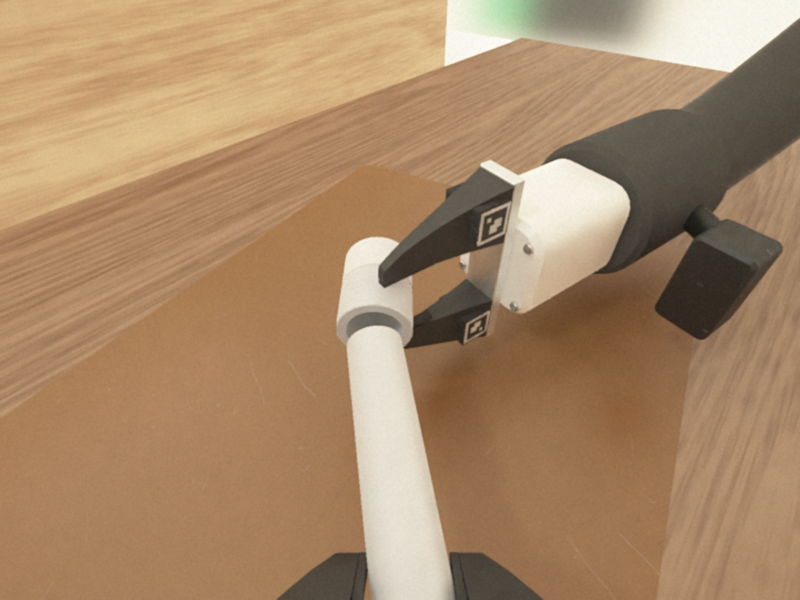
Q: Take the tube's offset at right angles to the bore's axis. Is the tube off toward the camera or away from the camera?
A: toward the camera
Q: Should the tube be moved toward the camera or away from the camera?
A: away from the camera
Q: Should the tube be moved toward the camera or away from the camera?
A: away from the camera
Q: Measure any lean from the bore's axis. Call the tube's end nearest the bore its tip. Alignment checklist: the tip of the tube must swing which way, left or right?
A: right
